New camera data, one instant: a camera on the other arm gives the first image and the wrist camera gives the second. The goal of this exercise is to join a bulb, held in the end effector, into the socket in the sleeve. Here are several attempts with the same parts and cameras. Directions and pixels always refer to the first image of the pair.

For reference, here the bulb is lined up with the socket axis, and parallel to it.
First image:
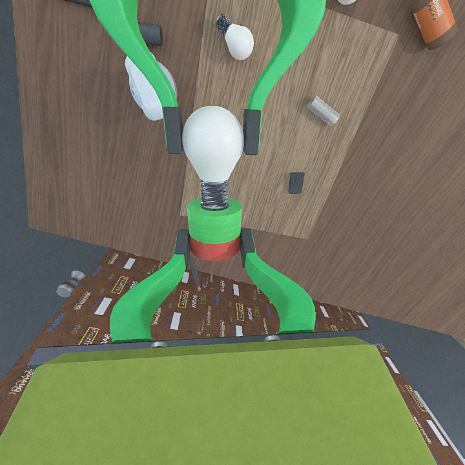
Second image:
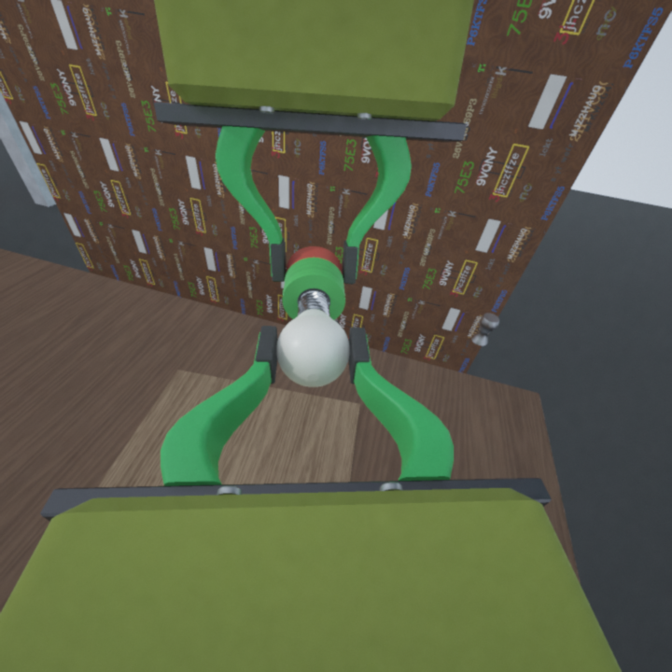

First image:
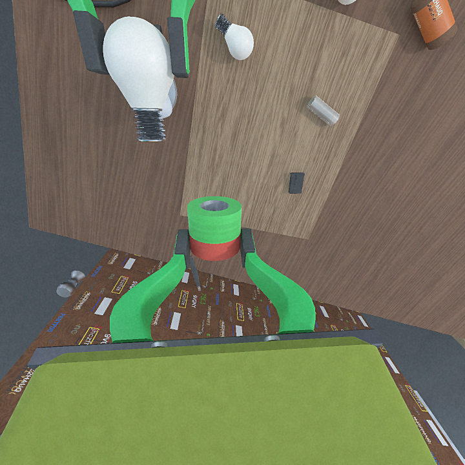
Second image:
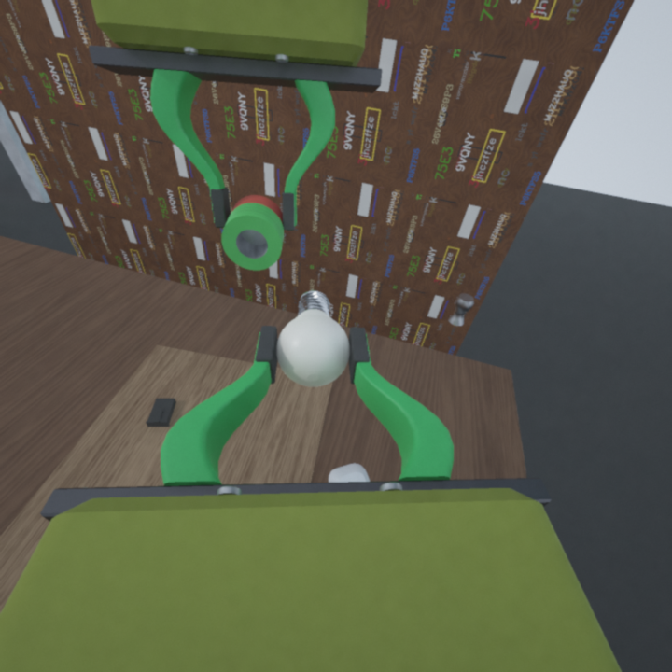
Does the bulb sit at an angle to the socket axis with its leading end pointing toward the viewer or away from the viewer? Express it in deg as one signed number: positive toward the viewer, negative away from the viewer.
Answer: 0
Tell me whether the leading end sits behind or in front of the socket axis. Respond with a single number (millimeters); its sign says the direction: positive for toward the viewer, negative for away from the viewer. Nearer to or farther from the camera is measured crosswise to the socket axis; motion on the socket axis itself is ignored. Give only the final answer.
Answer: -16
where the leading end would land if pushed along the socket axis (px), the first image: (160, 197)
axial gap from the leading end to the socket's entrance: 30 mm

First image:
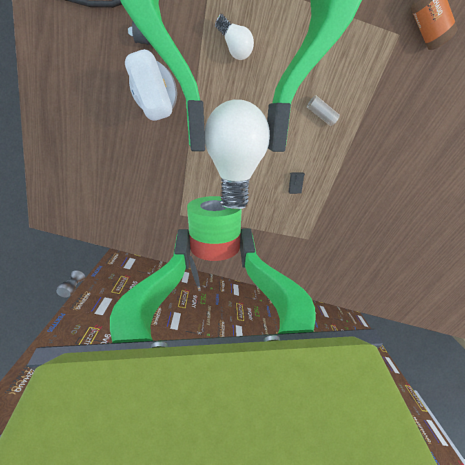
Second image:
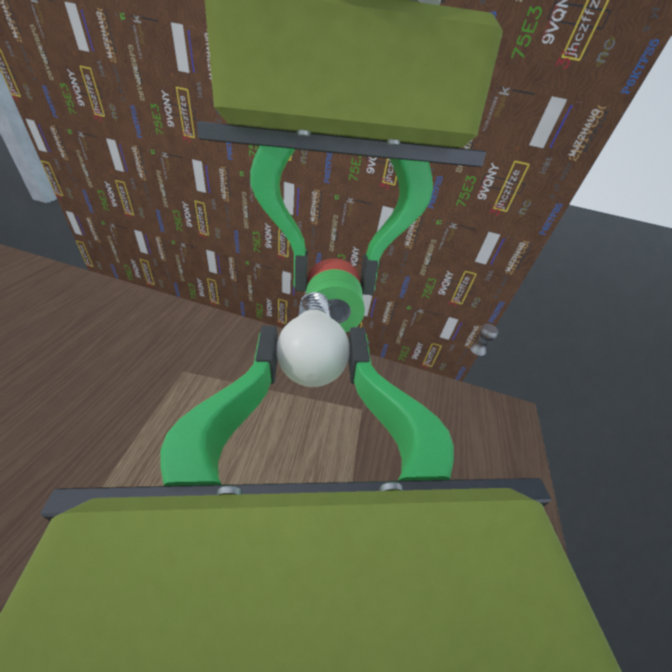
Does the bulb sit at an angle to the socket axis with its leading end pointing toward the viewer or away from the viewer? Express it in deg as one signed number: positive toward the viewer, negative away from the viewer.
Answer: -1
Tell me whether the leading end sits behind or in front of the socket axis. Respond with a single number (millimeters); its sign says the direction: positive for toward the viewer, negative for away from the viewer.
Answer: 5
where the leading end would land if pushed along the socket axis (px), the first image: (234, 209)
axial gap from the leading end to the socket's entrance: 3 mm

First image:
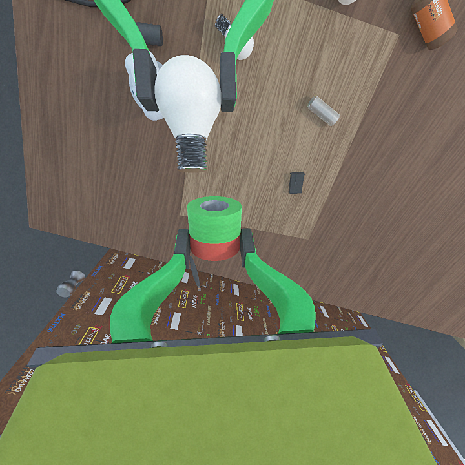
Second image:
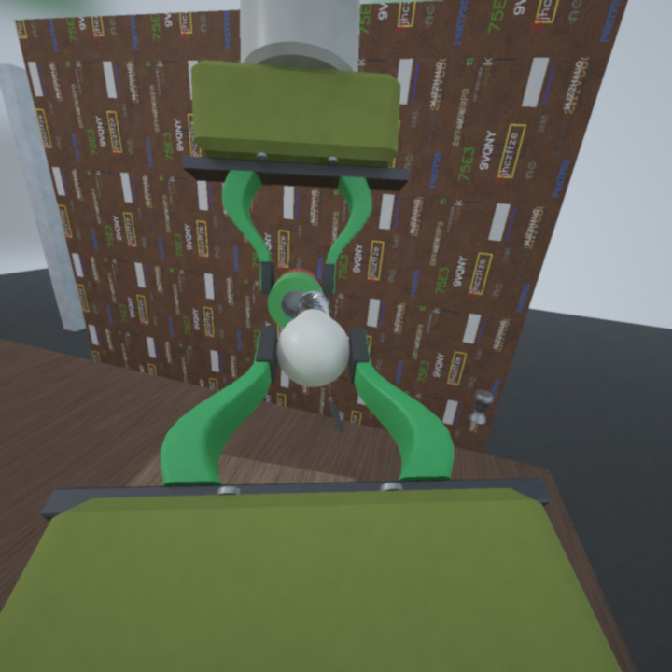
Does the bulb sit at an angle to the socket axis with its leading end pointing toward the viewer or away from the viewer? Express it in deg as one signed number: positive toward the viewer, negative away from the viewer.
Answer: 21
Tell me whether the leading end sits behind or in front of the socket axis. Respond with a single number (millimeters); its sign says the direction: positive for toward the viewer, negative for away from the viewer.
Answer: 6
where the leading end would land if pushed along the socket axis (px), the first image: (195, 210)
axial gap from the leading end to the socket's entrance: 19 mm
